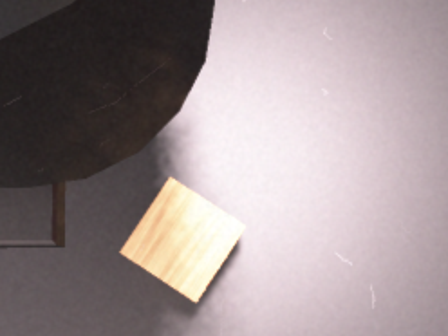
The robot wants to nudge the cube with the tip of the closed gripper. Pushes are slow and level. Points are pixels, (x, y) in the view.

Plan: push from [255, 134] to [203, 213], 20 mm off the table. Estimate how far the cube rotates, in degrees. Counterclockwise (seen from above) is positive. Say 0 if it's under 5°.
0
